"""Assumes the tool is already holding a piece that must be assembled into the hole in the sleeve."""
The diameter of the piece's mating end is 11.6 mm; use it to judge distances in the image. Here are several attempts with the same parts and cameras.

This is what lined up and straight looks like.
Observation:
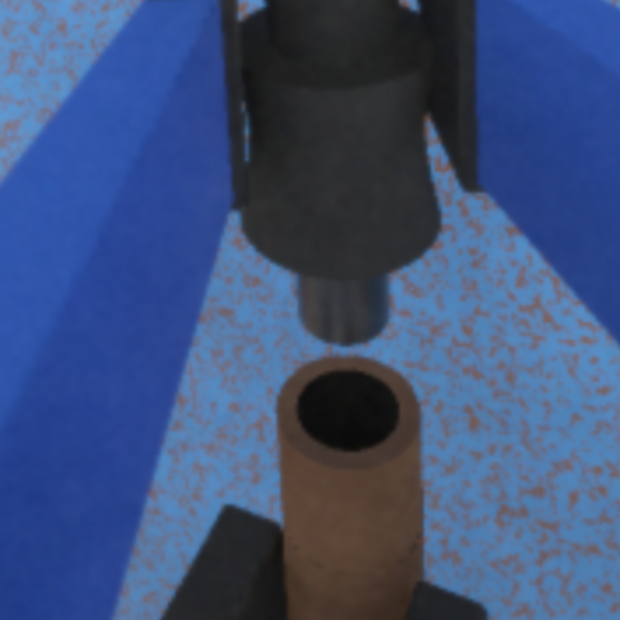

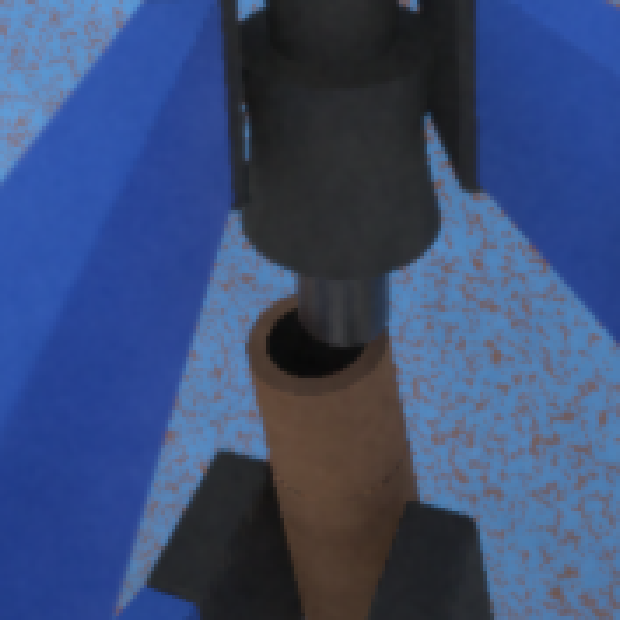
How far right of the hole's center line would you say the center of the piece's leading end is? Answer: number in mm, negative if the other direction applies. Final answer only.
4
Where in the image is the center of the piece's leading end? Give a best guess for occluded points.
[343, 313]
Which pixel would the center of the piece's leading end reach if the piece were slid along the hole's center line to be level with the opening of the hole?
[349, 344]

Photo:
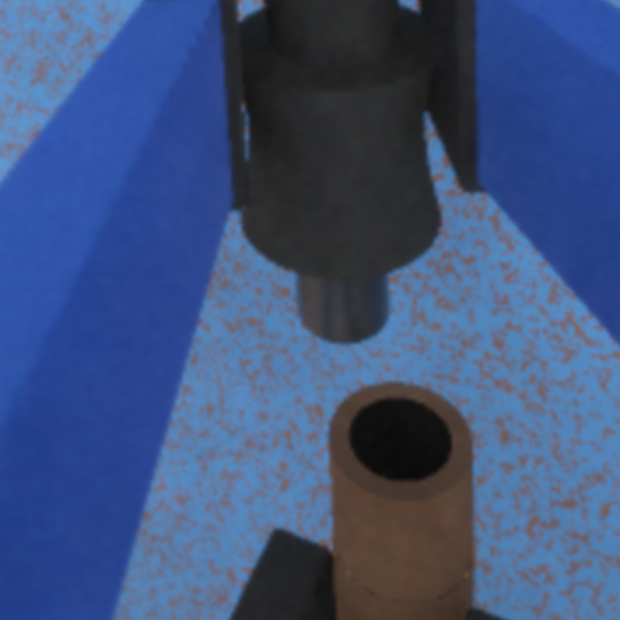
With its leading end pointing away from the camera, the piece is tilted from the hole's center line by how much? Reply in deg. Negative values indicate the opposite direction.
0.0
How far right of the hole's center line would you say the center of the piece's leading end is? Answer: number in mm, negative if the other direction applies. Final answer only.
-7
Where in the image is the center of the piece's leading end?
[343, 311]
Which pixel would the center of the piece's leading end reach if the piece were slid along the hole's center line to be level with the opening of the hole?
[348, 437]

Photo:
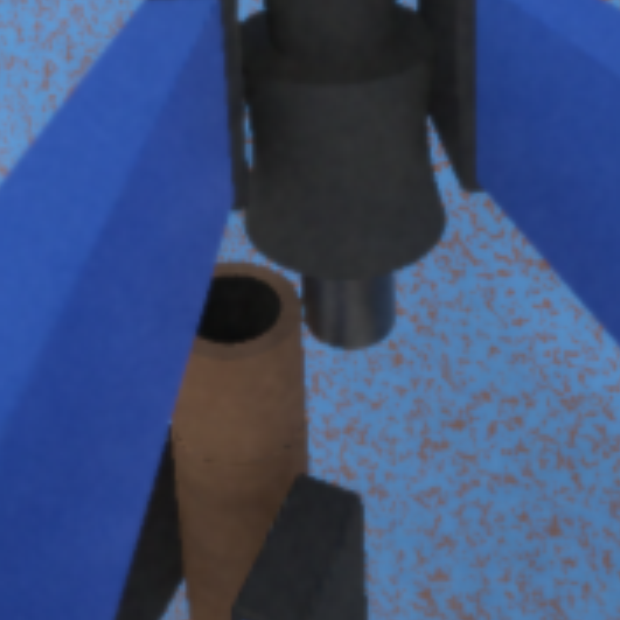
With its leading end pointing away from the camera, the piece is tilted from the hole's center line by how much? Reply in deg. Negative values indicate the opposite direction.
-1.5
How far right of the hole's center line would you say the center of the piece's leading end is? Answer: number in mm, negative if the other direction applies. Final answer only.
15
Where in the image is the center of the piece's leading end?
[349, 317]
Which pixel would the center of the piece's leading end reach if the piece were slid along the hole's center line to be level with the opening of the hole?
[350, 344]

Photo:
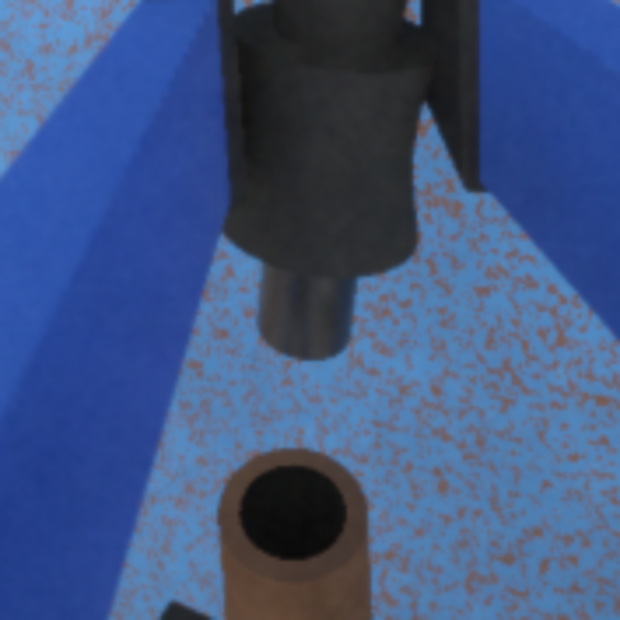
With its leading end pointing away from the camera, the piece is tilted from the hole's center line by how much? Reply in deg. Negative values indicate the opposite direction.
-6.5
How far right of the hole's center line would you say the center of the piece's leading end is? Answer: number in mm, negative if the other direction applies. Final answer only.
2
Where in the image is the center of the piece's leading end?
[303, 331]
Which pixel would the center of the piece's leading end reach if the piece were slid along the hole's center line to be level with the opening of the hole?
[311, 486]

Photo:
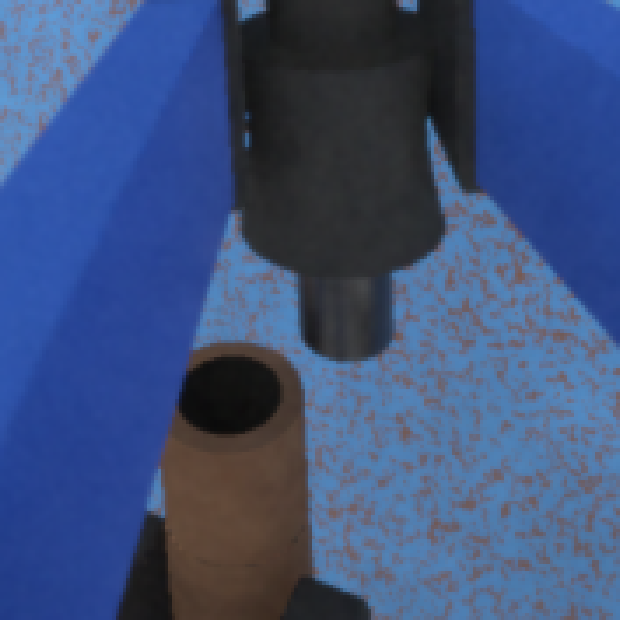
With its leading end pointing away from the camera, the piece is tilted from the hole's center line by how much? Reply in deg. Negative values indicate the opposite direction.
-4.7
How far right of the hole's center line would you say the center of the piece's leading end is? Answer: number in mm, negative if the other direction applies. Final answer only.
15
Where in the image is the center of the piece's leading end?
[346, 332]
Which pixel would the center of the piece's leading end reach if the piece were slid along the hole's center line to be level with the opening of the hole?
[349, 395]

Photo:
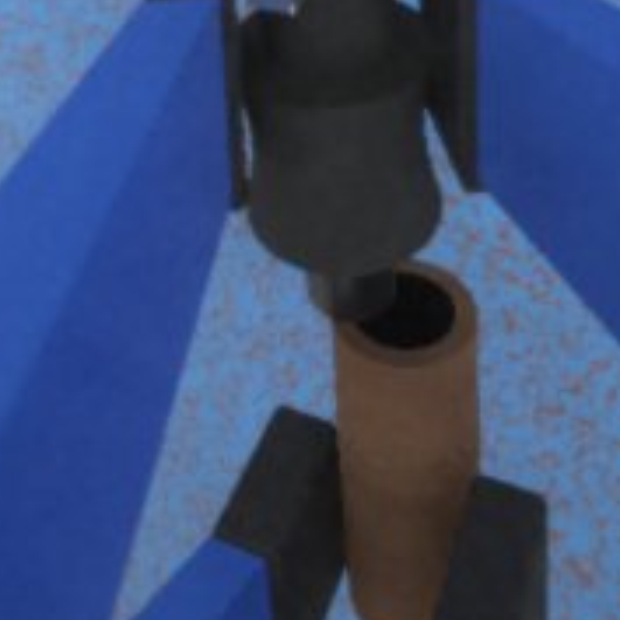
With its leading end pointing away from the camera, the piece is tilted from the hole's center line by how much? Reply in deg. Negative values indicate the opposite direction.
4.2
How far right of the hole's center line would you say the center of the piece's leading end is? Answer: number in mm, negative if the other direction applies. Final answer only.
-6
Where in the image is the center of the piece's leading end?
[350, 288]
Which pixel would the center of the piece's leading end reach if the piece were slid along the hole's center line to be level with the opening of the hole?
[351, 293]
